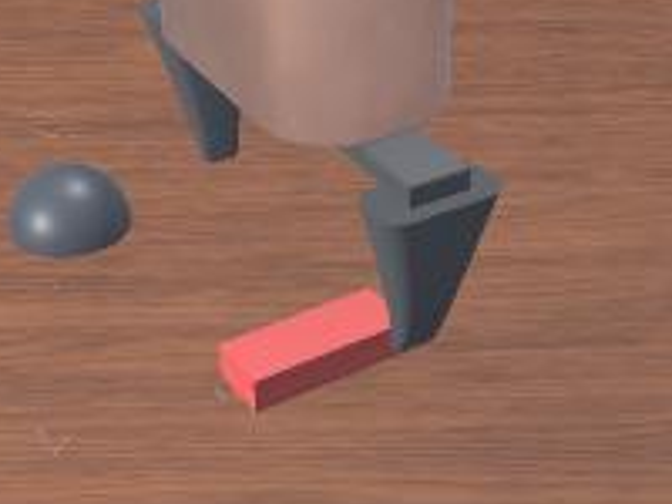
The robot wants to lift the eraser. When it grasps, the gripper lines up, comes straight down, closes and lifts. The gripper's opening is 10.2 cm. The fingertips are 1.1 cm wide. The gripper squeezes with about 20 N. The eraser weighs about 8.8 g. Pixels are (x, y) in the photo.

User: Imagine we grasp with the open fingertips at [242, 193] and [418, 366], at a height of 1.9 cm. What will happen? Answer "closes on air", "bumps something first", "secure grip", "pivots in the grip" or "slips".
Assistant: closes on air
